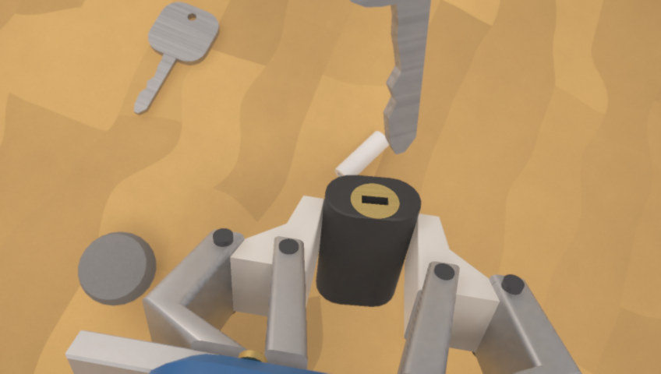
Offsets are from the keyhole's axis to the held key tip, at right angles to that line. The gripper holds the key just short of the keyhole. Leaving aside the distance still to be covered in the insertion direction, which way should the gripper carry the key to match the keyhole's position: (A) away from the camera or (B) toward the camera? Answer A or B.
A
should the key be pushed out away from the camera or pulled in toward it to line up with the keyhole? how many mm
pushed out away from the camera, 11.2 mm
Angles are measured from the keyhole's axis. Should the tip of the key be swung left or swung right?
It should be swung left.
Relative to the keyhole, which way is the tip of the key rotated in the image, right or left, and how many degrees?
Right, 7 degrees
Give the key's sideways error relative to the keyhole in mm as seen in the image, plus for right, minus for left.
+2.4 mm
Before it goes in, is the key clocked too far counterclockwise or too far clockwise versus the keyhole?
counterclockwise
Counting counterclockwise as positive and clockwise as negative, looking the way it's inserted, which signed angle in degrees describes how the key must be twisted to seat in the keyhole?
-23°
